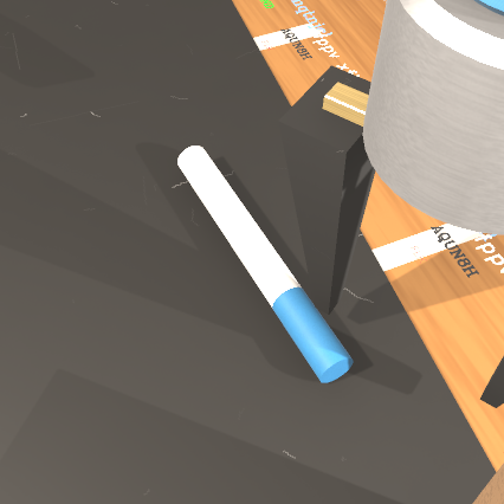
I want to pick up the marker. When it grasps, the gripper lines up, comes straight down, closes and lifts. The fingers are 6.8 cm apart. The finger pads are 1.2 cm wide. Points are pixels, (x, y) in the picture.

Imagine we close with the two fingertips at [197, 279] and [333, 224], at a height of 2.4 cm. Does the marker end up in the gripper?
No
